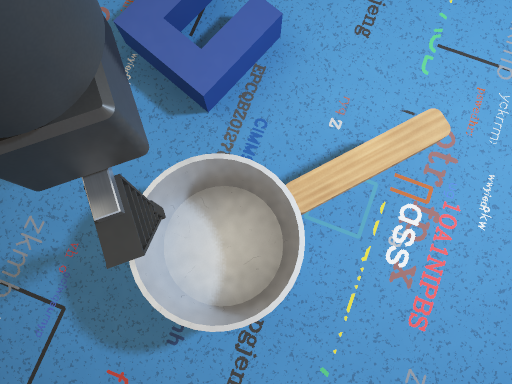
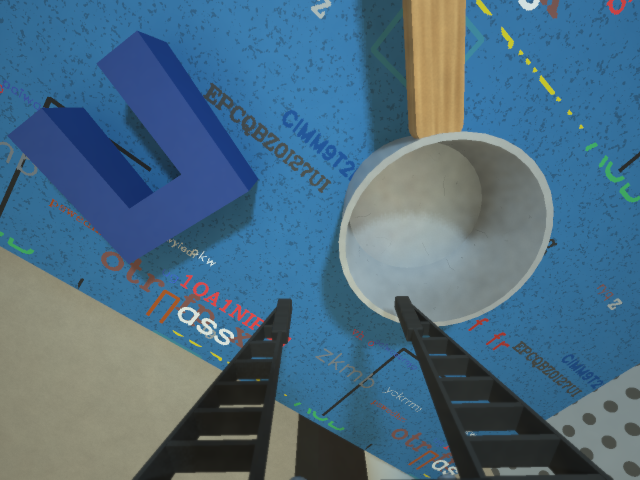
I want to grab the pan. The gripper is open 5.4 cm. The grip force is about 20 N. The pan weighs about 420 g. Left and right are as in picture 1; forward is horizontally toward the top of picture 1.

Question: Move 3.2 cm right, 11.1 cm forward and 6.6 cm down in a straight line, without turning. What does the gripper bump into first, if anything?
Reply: The pan
